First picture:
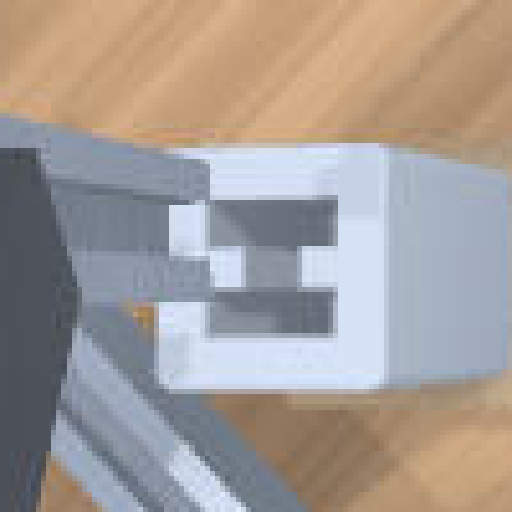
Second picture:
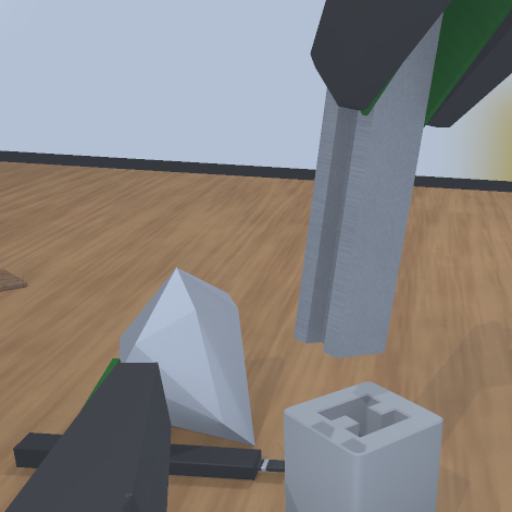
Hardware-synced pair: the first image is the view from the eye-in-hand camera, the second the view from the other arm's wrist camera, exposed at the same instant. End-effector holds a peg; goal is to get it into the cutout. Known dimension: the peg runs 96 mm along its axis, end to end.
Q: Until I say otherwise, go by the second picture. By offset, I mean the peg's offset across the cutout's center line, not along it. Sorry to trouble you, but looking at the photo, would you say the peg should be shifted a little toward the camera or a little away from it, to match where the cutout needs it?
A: away

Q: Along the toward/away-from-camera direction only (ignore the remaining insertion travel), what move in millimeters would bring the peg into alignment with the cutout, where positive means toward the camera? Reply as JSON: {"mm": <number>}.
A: {"mm": -0.9}

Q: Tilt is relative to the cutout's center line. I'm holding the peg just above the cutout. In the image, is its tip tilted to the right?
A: No

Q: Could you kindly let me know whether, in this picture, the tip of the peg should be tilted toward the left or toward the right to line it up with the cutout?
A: The tip should be tilted toward the right.

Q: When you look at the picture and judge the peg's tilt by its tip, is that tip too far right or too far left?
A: The tip is too far left.

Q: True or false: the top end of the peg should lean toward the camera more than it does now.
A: True

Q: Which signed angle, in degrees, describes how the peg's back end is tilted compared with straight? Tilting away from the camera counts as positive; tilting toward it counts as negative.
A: +6.3°

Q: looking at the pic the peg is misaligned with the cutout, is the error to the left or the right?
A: to the left

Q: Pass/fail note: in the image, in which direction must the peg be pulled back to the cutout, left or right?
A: Right
